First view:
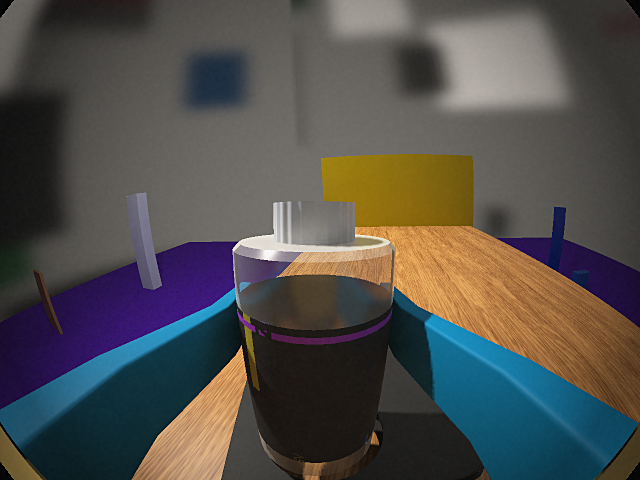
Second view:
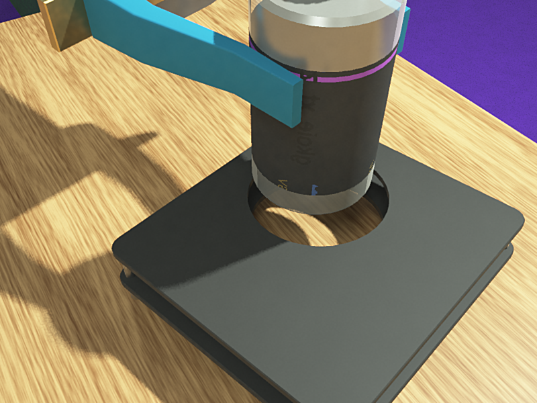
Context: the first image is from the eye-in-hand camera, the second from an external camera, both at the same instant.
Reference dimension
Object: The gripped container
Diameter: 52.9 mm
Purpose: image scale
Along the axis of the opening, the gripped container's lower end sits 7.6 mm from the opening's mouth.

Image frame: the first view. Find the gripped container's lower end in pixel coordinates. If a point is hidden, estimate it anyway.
(316, 433)
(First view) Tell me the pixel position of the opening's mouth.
(322, 430)
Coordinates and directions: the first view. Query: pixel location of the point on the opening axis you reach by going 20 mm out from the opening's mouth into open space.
(320, 409)
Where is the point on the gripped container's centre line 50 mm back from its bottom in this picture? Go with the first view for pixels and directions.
(315, 355)
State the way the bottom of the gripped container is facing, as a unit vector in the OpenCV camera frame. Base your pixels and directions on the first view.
[0.00, 0.99, 0.12]
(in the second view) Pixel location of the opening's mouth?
(317, 193)
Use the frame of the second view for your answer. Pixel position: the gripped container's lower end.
(311, 171)
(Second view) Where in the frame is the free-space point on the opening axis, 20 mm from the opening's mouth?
(319, 159)
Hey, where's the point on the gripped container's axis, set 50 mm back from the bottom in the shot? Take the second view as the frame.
(319, 81)
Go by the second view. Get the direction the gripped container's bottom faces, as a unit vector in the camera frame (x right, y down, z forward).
[0.00, 0.65, 0.76]
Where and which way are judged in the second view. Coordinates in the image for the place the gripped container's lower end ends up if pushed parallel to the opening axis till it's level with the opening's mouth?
(311, 183)
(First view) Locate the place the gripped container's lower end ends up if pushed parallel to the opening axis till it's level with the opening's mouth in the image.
(317, 440)
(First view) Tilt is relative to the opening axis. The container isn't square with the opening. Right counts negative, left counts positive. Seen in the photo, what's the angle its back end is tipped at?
-4°
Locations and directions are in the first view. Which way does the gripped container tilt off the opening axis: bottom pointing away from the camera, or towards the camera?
towards
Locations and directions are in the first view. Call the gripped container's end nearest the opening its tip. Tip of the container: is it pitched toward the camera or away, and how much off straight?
Toward, 5°
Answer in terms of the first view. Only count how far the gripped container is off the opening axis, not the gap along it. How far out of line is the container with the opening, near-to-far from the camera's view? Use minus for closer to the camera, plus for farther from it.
-6 mm
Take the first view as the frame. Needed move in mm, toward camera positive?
-6 mm
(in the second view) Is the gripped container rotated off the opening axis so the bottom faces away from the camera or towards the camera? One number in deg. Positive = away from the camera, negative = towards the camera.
6
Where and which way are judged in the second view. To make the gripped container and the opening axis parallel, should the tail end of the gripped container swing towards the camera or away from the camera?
away
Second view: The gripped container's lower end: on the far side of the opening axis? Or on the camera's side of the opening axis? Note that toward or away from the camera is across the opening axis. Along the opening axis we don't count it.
far side
